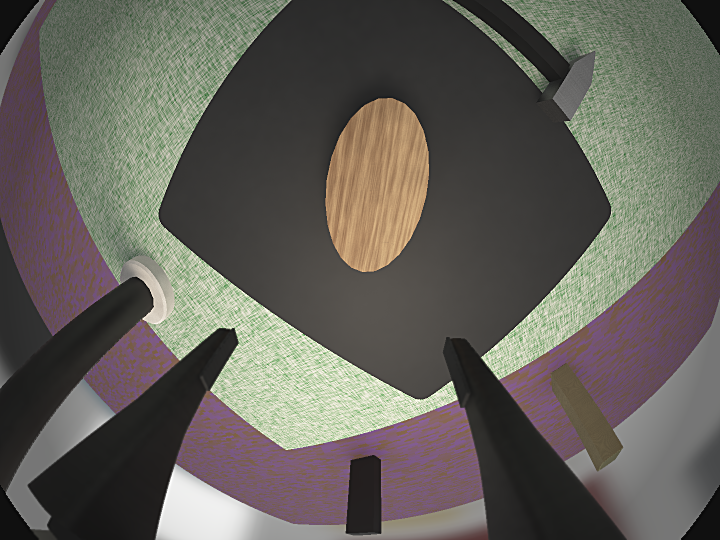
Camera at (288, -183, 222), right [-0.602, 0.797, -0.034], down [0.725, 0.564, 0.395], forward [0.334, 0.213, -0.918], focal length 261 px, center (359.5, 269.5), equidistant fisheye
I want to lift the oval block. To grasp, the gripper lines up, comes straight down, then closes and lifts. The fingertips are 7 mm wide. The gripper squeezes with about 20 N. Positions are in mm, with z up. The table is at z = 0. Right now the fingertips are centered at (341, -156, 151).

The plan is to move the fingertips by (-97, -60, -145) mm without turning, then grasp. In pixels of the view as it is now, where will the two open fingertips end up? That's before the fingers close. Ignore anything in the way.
(320, 100) and (416, 102)

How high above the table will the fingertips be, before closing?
7 mm

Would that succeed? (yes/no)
no

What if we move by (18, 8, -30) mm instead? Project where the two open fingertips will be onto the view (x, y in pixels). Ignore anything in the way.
(262, 329) and (415, 335)

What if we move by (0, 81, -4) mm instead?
(397, 414) and (533, 398)

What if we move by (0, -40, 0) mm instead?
(158, 275) and (354, 283)
